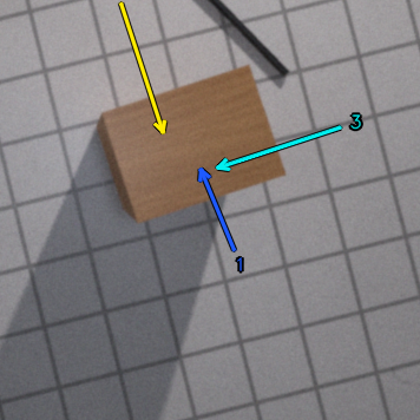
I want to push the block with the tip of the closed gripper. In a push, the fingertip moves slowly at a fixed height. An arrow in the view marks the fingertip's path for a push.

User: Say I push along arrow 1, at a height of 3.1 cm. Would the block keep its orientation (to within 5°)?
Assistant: No
